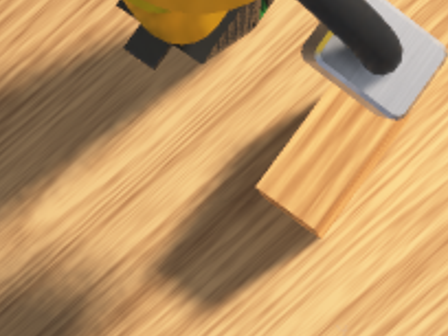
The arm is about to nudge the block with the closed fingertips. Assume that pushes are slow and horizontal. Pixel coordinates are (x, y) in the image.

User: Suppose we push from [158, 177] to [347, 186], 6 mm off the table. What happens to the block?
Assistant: It slides, and turns counterclockwise by about 35° (seen from above).
